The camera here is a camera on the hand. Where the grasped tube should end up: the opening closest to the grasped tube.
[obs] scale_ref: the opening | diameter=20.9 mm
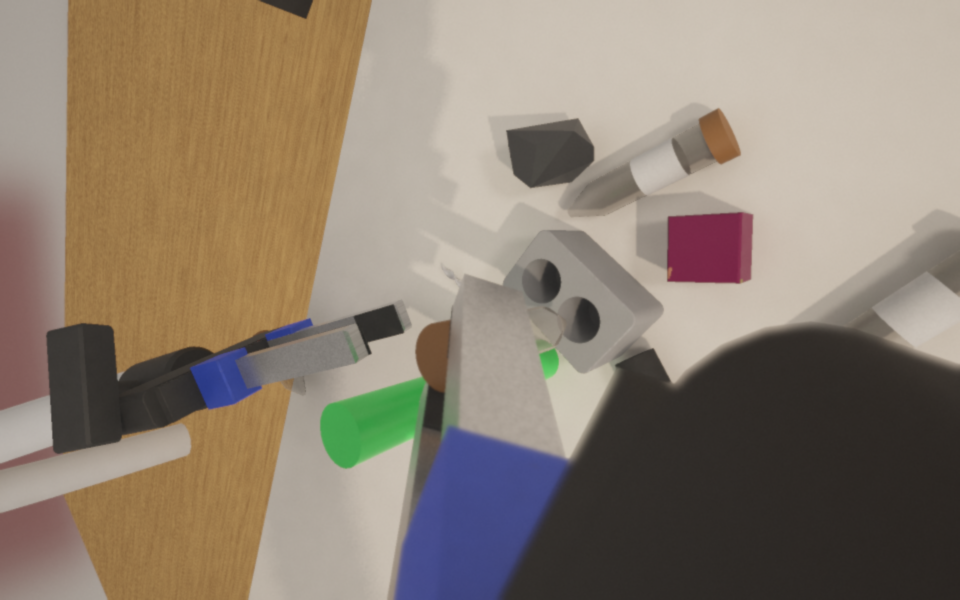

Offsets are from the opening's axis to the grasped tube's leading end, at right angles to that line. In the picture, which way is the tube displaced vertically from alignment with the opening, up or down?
Up
